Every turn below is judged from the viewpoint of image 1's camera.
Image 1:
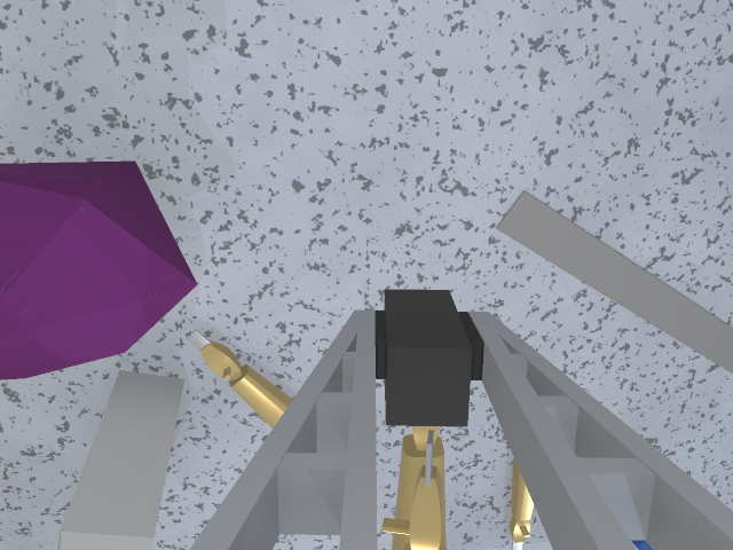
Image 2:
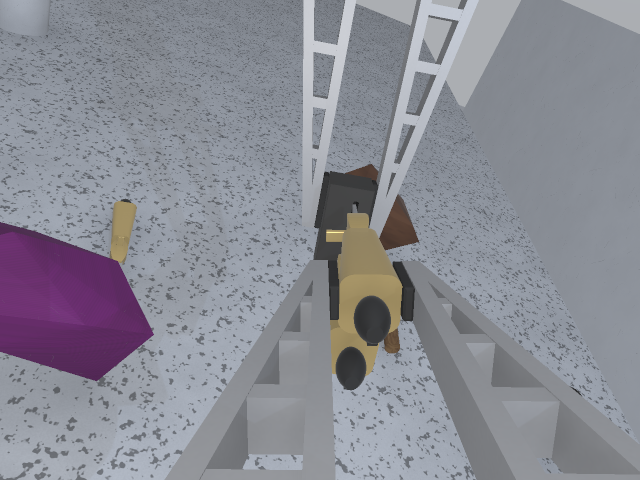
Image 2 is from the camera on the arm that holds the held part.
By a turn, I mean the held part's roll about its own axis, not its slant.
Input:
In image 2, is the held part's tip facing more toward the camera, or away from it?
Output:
away
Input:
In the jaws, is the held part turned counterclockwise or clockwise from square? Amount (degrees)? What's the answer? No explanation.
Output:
0 degrees
